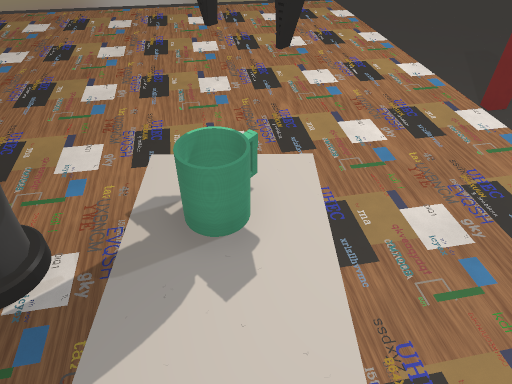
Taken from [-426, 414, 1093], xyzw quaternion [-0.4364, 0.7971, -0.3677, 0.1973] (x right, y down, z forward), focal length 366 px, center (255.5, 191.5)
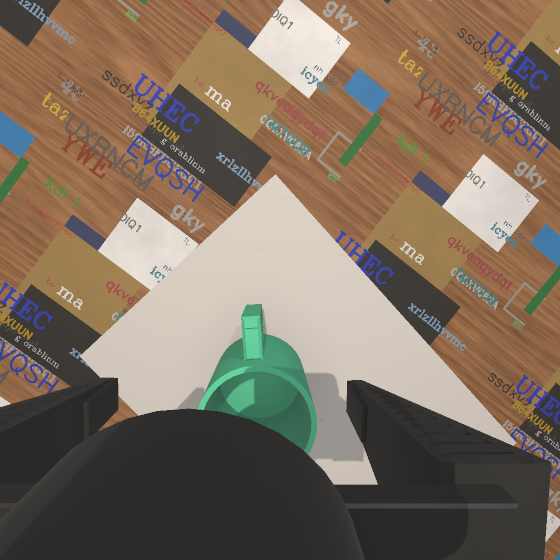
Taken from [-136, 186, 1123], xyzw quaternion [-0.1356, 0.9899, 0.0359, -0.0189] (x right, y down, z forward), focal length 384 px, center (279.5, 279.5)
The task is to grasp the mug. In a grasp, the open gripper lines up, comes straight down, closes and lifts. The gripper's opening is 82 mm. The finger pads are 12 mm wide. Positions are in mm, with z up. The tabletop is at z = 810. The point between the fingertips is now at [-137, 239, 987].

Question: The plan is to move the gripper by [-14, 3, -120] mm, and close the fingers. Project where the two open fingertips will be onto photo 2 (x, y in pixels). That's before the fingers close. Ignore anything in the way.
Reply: [208, 337] and [329, 339]

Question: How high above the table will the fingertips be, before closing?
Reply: 57 mm

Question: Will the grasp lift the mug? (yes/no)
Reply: yes
